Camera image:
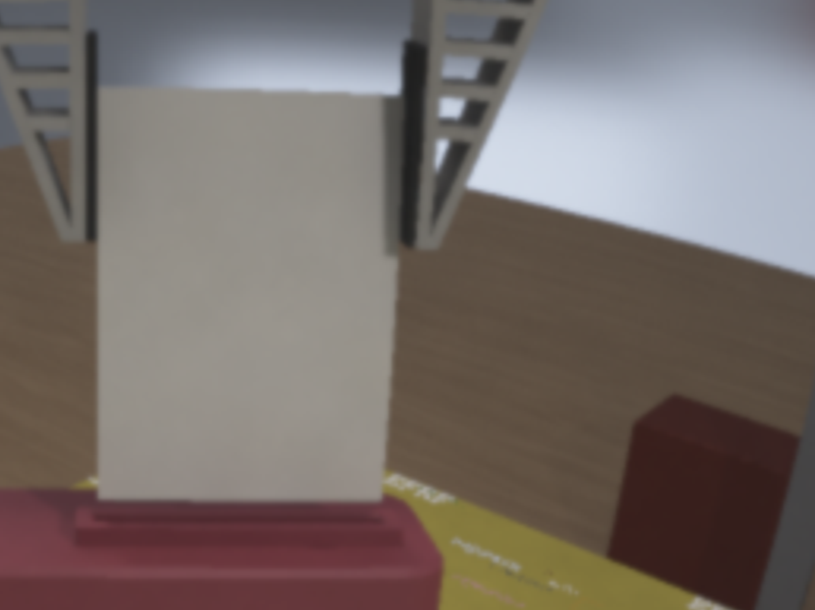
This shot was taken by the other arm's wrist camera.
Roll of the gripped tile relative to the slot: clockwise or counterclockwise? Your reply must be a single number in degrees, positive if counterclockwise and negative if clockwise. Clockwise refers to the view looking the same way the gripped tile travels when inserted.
0

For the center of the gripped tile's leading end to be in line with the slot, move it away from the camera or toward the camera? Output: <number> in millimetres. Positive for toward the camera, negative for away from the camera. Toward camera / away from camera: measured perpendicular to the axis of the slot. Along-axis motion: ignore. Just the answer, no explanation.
0.3

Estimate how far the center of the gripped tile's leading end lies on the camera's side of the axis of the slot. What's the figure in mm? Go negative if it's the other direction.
-0.3
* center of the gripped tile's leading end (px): (240, 498)
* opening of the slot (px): (239, 518)
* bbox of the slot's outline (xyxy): [95, 514, 382, 522]
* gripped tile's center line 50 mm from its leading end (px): (249, 219)
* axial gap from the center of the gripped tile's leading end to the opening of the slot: 3.6 mm
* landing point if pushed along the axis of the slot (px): (239, 517)
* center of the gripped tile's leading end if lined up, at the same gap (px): (240, 499)
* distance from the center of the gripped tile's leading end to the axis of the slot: 0.3 mm
